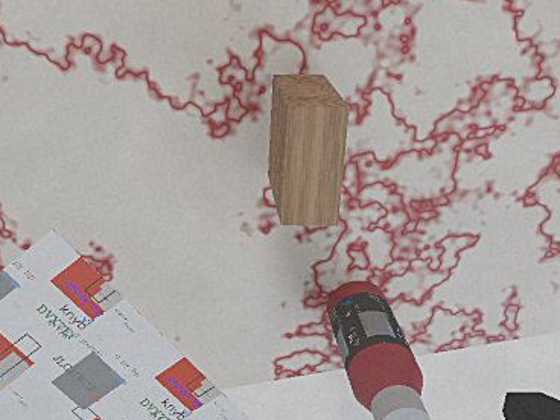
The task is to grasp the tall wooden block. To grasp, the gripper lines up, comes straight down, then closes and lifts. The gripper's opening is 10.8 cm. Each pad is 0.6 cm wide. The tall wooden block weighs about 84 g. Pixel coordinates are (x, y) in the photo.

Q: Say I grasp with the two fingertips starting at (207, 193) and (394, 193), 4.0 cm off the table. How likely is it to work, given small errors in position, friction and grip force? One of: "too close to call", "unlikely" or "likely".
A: likely
